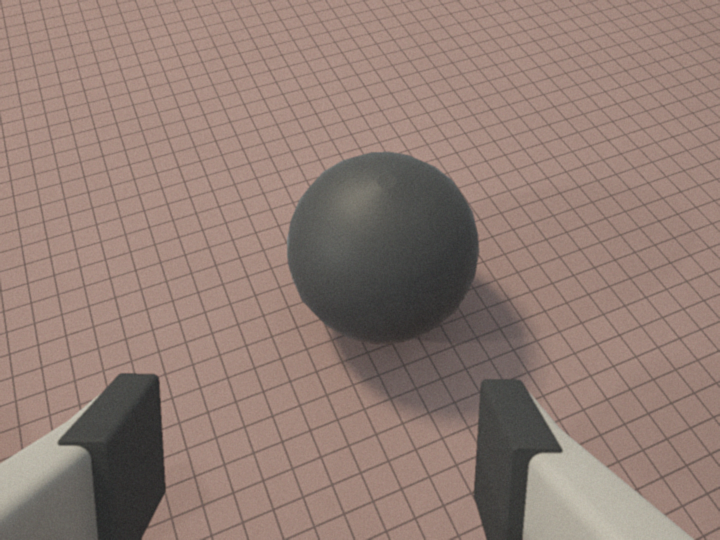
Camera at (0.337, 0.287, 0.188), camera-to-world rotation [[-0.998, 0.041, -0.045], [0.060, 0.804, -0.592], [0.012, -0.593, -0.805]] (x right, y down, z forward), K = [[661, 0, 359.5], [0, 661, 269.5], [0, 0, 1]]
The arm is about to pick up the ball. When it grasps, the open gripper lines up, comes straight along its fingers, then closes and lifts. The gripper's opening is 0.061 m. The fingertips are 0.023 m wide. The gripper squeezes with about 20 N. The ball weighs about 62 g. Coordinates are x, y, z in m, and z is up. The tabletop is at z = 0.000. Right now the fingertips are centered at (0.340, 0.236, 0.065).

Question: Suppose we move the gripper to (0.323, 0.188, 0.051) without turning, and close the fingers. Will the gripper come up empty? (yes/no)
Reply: yes

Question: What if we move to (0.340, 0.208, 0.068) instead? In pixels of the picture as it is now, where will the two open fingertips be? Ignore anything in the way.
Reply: (178, 305) and (459, 310)

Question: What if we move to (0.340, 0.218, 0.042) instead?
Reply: (194, 401) and (449, 405)

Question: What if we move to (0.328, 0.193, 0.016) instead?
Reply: (261, 359) and (469, 362)
